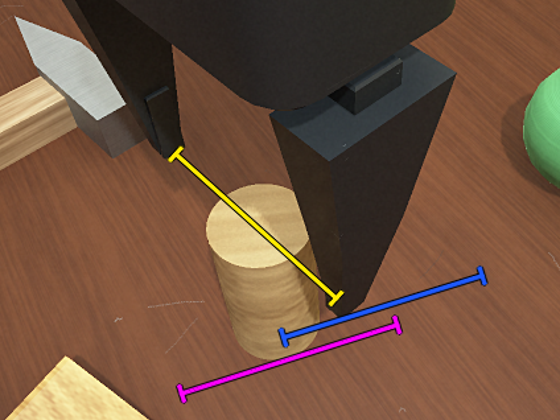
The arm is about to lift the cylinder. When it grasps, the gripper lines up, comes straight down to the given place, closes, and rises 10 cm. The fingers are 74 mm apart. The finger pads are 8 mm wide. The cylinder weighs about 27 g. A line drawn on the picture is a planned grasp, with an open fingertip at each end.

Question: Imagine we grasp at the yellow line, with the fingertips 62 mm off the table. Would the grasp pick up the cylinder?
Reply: No
